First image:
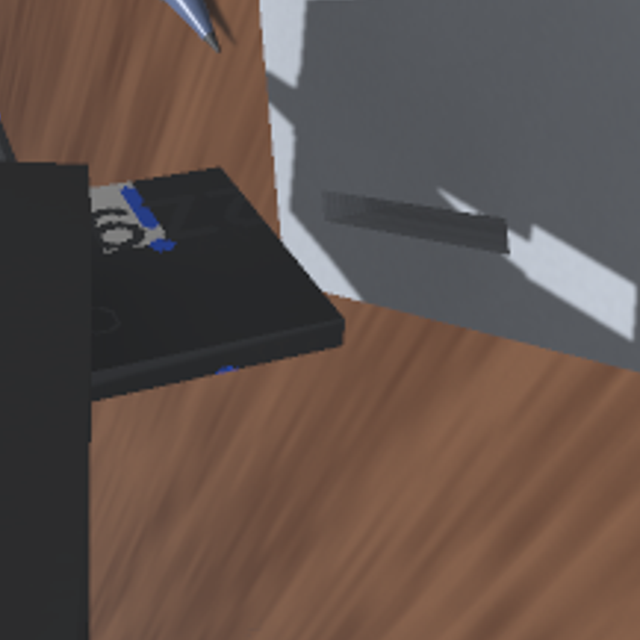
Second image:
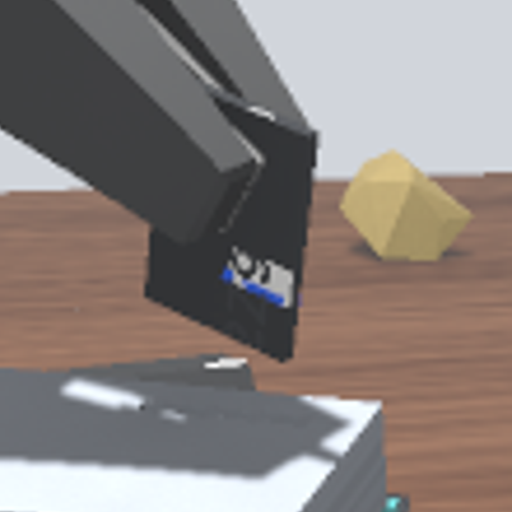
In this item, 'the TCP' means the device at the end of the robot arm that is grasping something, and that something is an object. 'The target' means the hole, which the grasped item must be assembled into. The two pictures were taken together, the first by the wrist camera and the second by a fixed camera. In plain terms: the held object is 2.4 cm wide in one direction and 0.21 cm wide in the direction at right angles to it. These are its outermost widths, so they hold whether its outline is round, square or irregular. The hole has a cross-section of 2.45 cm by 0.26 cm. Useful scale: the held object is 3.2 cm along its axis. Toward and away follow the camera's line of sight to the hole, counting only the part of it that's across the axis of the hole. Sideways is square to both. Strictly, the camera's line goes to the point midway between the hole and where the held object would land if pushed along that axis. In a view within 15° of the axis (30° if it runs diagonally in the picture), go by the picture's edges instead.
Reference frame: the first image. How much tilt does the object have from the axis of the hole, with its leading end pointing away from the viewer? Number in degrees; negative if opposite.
-9.9
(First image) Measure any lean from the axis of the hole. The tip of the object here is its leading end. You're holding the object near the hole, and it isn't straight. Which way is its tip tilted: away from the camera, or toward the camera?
toward
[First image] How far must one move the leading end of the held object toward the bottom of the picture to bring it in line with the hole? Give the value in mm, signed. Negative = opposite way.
+0.1
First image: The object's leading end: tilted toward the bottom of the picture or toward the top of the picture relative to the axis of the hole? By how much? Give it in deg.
1.8° down
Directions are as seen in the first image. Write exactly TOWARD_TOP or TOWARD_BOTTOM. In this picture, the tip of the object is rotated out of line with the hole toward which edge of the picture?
TOWARD_BOTTOM
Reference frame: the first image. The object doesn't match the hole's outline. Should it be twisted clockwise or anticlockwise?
anticlockwise
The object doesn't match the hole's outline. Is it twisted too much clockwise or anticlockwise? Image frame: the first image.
clockwise
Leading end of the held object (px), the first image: (277, 247)
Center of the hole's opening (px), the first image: (407, 219)
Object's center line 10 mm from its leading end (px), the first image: (152, 271)
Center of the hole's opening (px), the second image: (224, 413)
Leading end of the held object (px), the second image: (217, 328)
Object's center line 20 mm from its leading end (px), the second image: (232, 188)
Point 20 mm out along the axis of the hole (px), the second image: (213, 273)
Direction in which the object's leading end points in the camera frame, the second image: [-0.10, 0.80, 0.59]
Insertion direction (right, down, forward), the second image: [0.07, 0.84, 0.54]
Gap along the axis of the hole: 12.3 mm
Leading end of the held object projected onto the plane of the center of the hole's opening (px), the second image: (224, 413)
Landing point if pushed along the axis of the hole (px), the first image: (407, 218)
